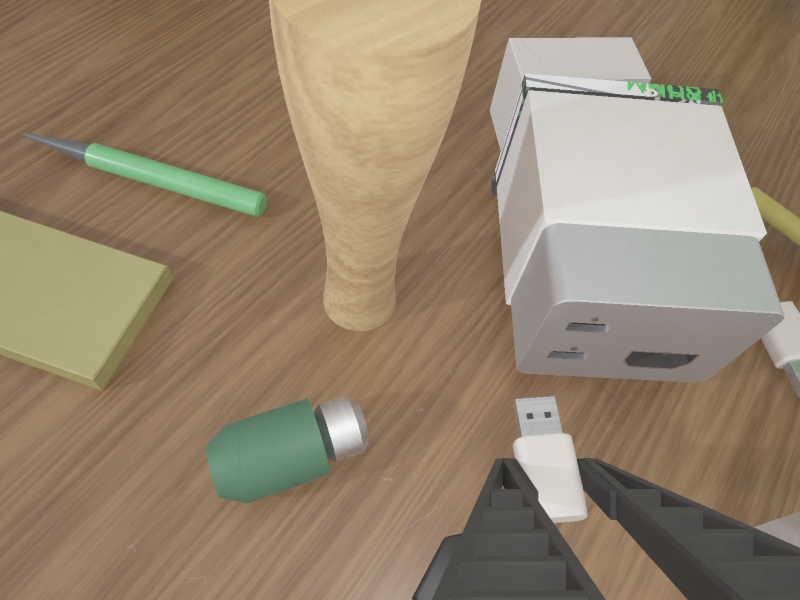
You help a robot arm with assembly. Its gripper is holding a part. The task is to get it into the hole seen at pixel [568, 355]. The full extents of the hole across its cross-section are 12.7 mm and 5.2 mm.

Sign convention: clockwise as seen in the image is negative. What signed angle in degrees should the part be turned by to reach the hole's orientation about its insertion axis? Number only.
-5
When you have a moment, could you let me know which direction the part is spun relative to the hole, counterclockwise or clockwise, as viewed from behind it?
Counterclockwise
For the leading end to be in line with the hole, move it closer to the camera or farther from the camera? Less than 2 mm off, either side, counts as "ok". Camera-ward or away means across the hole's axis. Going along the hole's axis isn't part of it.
farther
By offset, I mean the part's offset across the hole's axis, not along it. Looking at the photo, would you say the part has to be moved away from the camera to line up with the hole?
Yes
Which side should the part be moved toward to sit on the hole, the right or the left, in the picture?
right
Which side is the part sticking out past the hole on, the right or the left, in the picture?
left
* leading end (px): (533, 399)
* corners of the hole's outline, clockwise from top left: (551, 350), (590, 353), (584, 360), (546, 357)
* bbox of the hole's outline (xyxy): [546, 350, 590, 360]
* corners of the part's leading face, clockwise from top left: (515, 398), (555, 395), (552, 401), (512, 403)
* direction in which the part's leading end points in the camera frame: [-0.08, -0.85, 0.51]
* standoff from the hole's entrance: 16.8 mm
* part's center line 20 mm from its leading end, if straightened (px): (540, 466)
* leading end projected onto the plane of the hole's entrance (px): (528, 349)
